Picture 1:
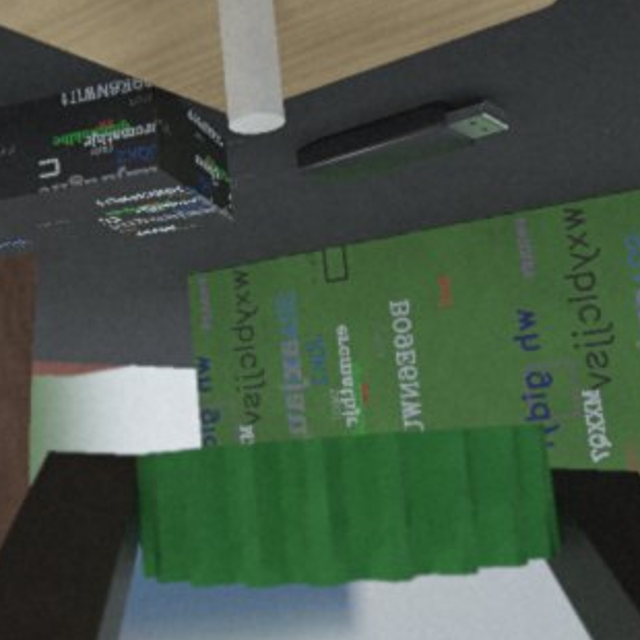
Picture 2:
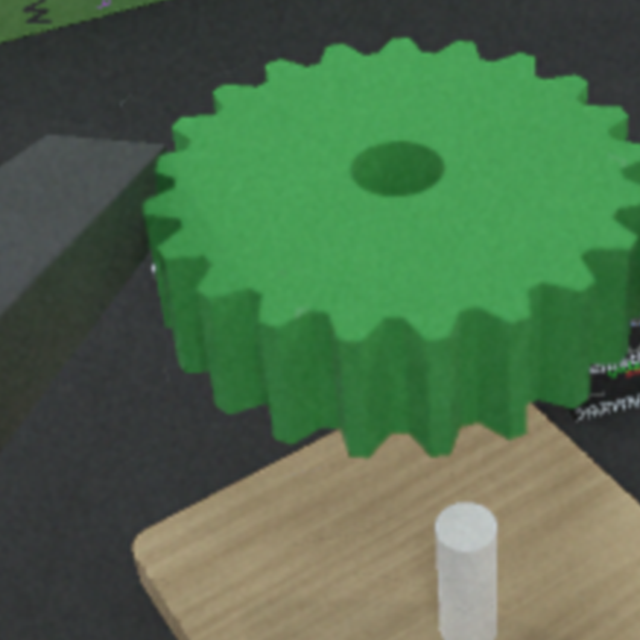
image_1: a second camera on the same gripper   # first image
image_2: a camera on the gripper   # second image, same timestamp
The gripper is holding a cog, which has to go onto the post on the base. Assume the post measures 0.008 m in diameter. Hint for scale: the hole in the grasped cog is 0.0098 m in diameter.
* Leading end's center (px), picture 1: [334, 440]
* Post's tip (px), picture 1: [256, 123]
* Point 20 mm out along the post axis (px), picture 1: [269, 258]
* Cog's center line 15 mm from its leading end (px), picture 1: [345, 559]
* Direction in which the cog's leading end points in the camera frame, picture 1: [-0.07, -0.98, 0.20]
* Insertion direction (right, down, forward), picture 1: [-0.08, -0.98, 0.20]
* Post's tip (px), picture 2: [466, 526]
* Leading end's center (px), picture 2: [402, 280]
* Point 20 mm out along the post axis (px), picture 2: [463, 420]
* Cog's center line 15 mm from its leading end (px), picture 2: [397, 168]
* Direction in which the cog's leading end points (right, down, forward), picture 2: [0.04, 0.80, 0.61]
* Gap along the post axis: 45.8 mm
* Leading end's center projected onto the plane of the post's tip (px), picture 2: [418, 550]
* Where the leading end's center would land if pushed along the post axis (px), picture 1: [300, 110]

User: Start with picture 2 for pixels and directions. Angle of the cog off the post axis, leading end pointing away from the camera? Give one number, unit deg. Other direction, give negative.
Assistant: 0

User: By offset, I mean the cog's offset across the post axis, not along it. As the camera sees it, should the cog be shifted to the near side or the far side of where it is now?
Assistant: the far side

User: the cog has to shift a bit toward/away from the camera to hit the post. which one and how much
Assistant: away, 3.6 mm

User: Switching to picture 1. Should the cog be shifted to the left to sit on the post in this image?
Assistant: Yes

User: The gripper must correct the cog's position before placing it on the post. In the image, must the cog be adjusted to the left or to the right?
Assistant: To the left
